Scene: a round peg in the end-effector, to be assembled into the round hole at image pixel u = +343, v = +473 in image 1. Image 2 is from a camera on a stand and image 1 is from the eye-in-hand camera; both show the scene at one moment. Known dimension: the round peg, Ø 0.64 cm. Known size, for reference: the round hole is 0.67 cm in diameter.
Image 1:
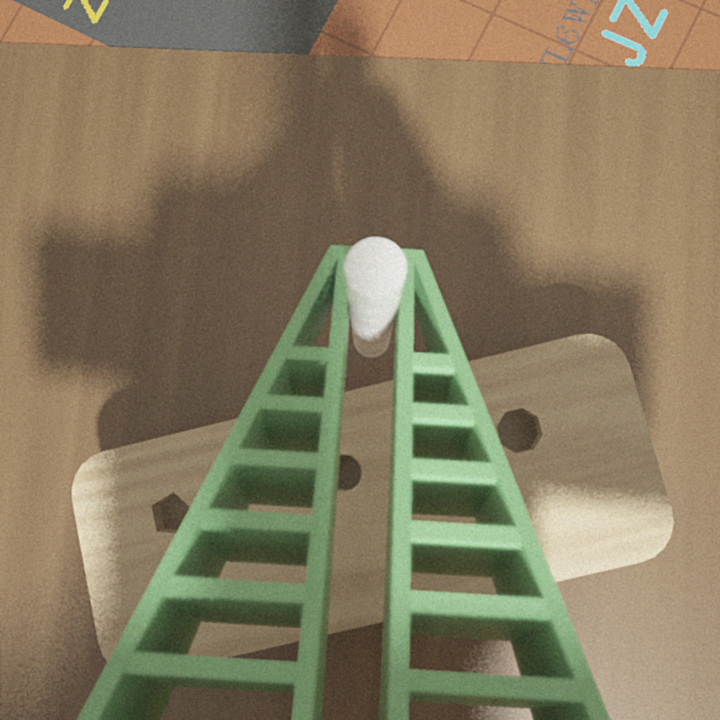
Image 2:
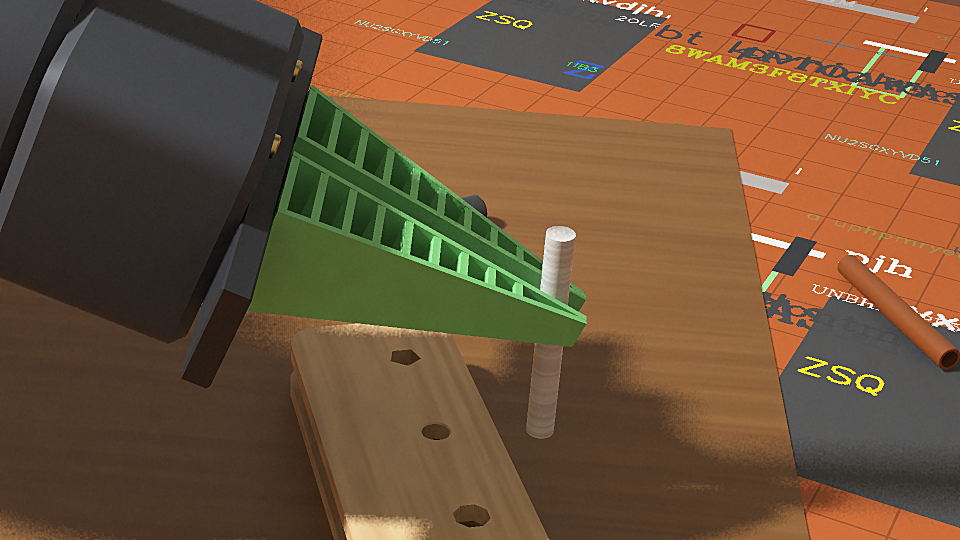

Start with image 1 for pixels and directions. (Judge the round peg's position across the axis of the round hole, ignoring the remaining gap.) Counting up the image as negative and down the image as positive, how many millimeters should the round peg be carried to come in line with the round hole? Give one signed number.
+23.9 mm

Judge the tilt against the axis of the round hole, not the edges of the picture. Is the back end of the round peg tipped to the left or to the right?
right

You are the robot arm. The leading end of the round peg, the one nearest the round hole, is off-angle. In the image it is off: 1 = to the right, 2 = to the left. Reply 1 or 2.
2

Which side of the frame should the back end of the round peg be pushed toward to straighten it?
Left

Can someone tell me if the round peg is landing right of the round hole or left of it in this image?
It's landing right of it.

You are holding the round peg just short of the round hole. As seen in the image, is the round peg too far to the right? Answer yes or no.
Yes

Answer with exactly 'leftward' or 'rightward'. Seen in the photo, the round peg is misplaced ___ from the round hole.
rightward
